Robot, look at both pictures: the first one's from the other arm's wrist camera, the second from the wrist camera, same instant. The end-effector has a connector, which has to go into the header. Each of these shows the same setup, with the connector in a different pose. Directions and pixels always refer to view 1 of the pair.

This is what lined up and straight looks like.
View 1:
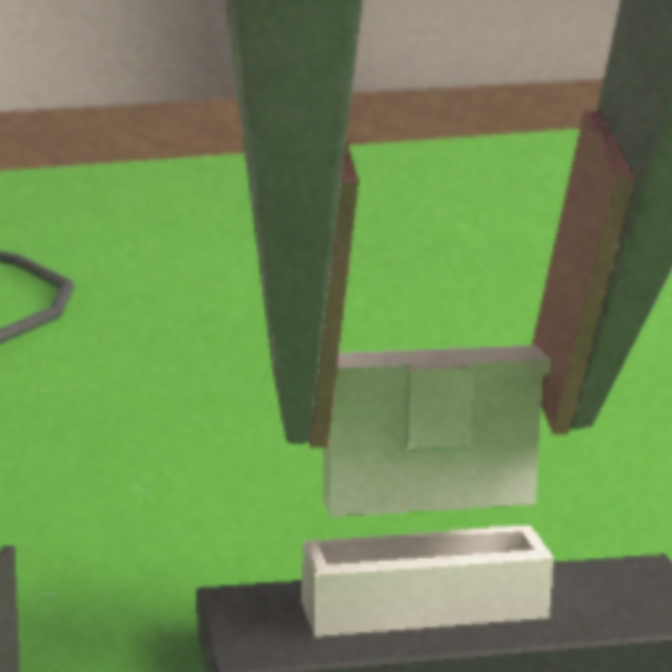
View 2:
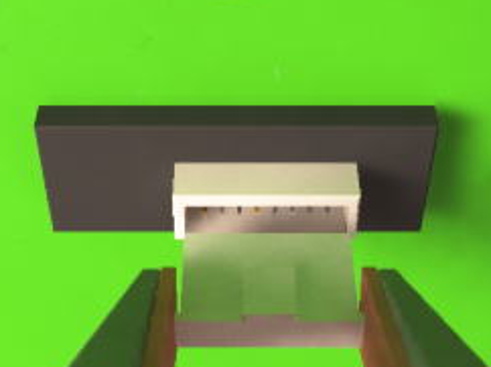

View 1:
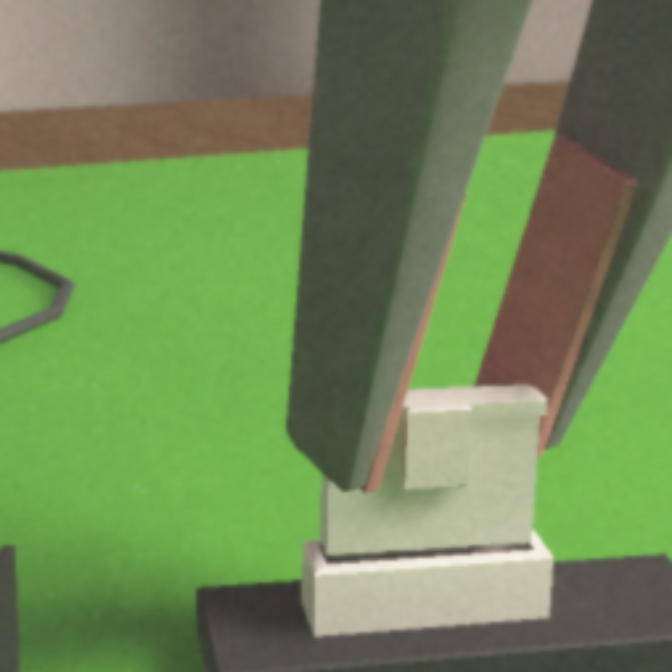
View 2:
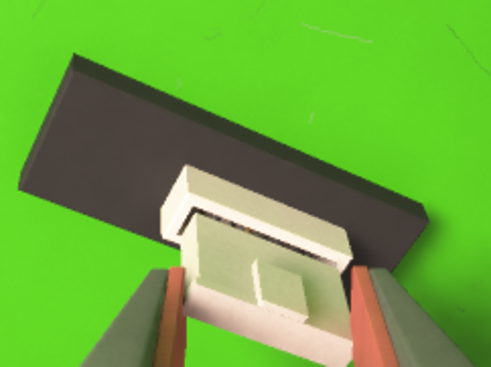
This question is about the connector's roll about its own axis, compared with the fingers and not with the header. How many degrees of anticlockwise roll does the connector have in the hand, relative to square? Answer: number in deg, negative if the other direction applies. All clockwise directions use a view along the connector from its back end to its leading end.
-28
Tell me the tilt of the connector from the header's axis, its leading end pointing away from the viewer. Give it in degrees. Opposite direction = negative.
0
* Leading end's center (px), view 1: [425, 541]
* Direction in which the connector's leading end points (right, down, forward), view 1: [-0.03, 0.95, 0.30]

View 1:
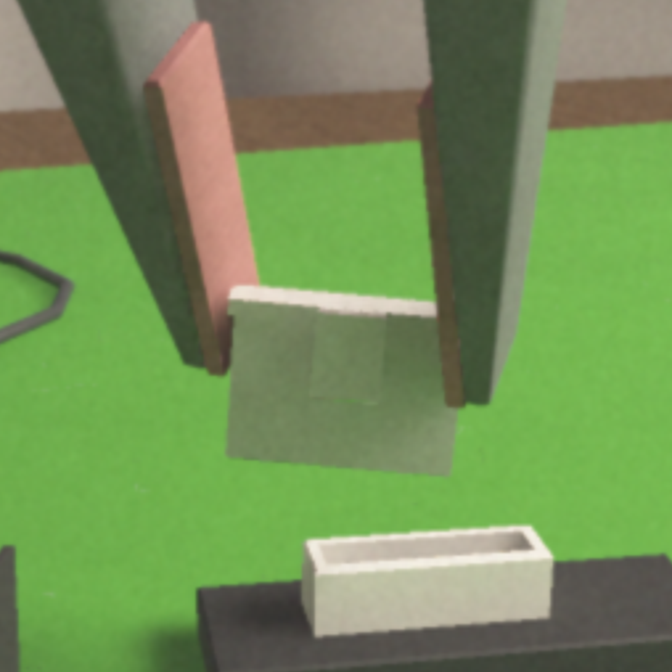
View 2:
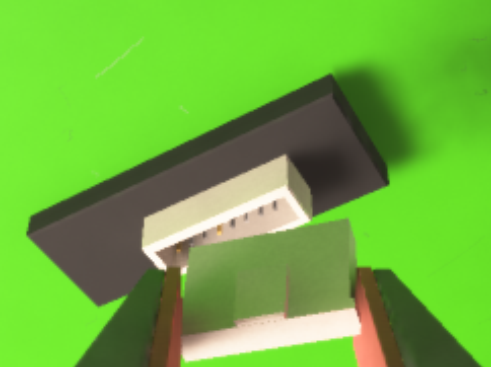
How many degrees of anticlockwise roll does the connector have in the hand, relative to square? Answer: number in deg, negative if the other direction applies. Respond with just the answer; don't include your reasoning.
18
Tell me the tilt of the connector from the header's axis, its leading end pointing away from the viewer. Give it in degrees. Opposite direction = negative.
0
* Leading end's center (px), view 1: [338, 460]
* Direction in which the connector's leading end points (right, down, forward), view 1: [-0.09, 0.95, 0.30]

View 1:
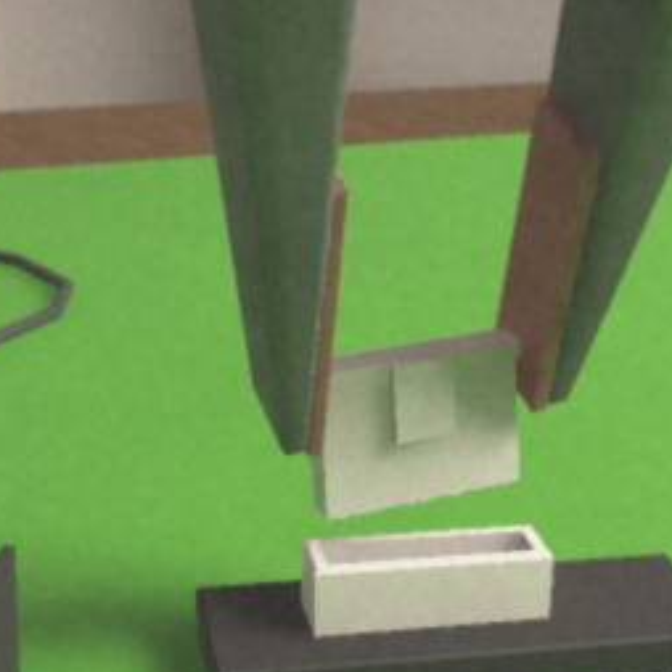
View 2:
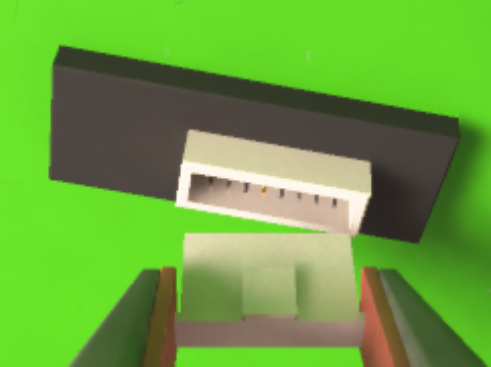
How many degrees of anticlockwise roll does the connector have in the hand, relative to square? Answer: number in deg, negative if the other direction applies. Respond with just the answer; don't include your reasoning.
0
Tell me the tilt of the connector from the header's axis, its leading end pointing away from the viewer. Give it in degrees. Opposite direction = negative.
1
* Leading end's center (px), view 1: [417, 494]
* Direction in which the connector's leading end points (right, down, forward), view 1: [0.05, 0.95, 0.32]

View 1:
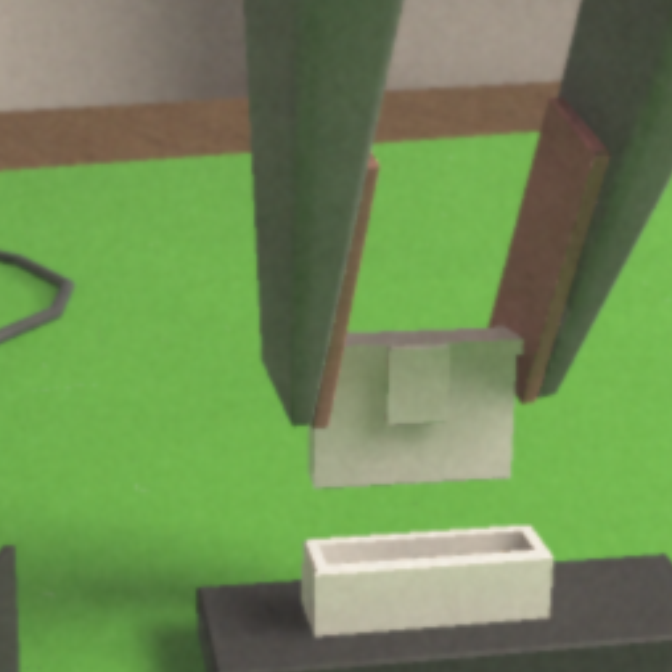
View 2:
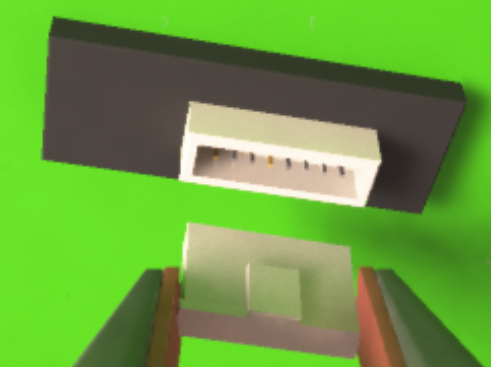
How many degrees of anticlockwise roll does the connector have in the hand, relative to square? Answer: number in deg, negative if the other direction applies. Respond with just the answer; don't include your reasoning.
-12
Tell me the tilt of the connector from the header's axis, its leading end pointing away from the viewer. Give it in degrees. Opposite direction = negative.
0
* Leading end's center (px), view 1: [409, 476]
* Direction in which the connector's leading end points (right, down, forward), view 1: [-0.02, 0.95, 0.30]

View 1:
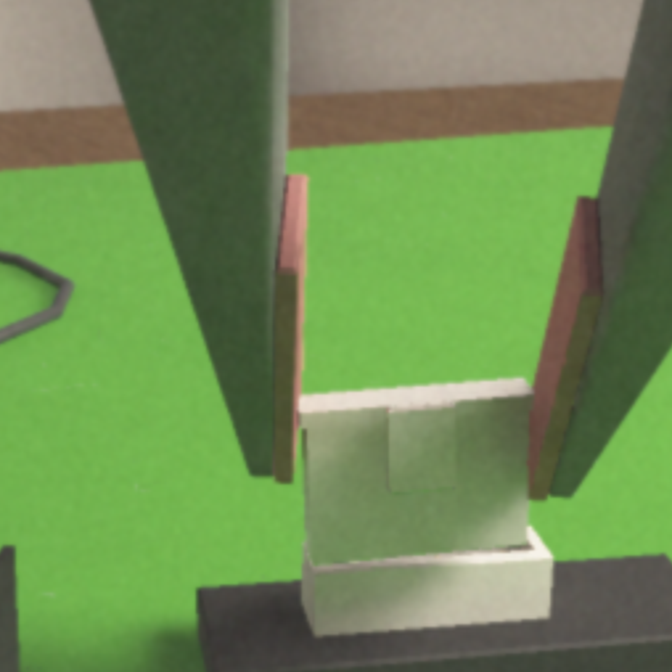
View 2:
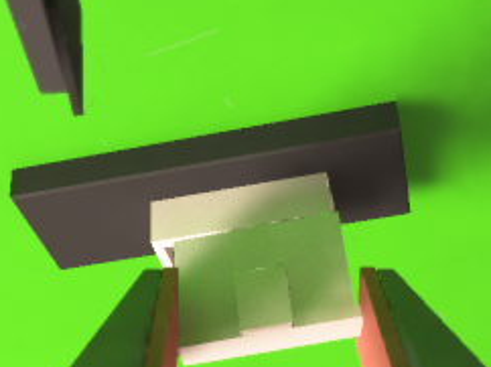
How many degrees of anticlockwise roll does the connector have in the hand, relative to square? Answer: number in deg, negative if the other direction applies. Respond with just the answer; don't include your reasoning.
11
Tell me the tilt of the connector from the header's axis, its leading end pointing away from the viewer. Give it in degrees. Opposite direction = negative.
0
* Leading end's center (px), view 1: [416, 547]
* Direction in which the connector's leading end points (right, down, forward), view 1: [0.02, 0.95, 0.30]
